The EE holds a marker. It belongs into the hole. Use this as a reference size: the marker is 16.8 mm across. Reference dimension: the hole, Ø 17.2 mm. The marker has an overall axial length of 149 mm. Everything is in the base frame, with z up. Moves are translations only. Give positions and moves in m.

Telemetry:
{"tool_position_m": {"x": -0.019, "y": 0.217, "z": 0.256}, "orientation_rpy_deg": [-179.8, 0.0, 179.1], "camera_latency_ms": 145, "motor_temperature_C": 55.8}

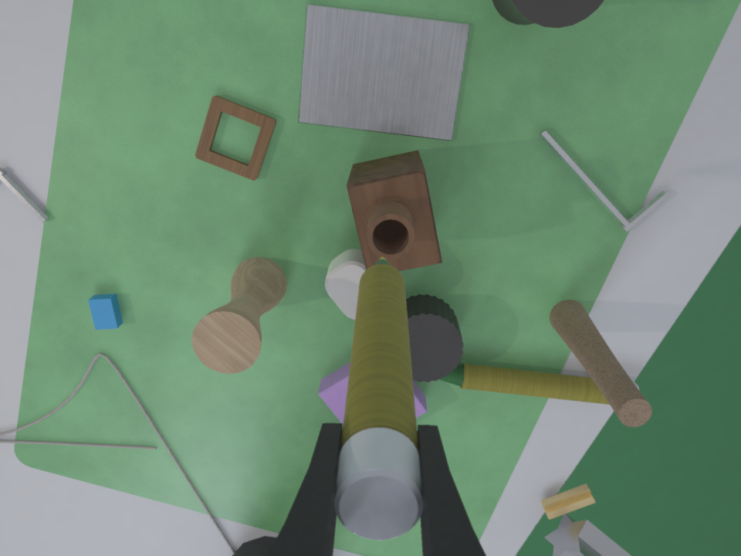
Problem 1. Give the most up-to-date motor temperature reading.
55.8 C
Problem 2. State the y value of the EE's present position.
0.217
